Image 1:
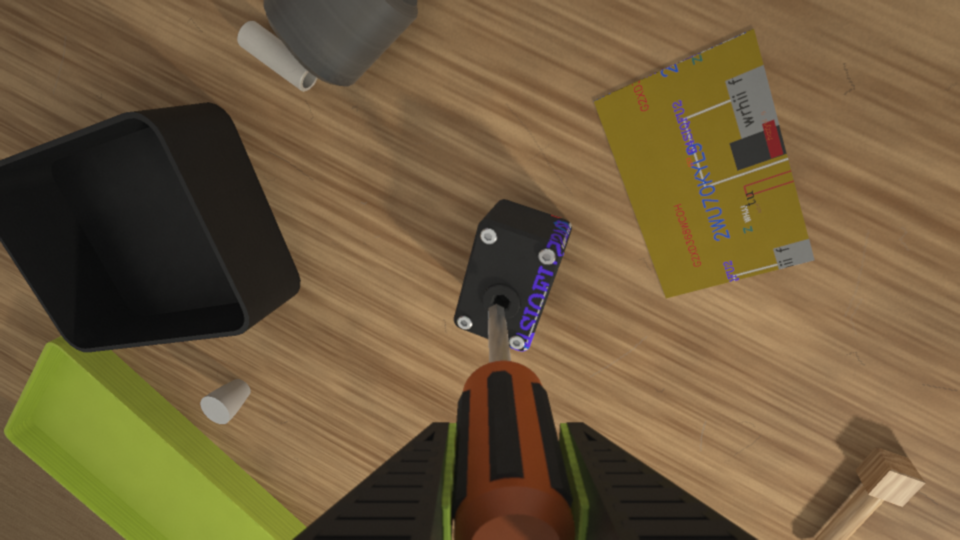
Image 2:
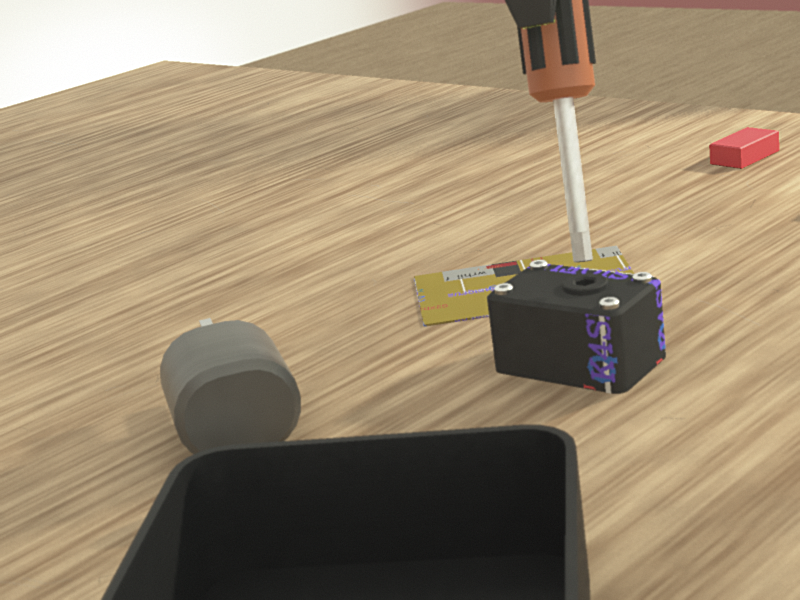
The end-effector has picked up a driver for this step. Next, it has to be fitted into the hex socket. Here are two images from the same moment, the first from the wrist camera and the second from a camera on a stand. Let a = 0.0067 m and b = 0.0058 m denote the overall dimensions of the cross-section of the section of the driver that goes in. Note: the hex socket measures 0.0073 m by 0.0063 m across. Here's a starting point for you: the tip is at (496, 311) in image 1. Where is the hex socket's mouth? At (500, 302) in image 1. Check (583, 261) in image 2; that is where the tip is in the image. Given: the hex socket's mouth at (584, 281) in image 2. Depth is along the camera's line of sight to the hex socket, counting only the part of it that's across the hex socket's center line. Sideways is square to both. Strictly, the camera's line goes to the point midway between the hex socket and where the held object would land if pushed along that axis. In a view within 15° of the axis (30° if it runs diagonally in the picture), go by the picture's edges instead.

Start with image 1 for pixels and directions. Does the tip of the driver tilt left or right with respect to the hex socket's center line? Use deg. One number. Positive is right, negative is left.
-12
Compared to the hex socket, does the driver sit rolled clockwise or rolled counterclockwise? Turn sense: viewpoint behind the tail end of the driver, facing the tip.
Counterclockwise
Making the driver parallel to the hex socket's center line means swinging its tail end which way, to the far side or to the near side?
Far side
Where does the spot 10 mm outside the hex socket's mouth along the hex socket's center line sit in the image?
(494, 315)
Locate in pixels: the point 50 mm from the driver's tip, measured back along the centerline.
(501, 382)
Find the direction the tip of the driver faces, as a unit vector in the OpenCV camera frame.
[0.00, -0.31, 0.95]
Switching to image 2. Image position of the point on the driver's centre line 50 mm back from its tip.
(564, 111)
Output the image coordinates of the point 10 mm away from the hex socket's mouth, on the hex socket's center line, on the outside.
(582, 253)
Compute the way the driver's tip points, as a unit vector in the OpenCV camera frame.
[0.13, 0.99, 0.07]
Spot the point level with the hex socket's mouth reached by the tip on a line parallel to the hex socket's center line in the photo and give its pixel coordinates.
(585, 281)
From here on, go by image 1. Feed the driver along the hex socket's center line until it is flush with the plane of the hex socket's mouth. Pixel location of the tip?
(500, 303)
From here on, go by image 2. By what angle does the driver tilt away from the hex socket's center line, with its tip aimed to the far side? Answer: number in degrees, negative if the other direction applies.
-17
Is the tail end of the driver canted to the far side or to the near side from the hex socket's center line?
Far side
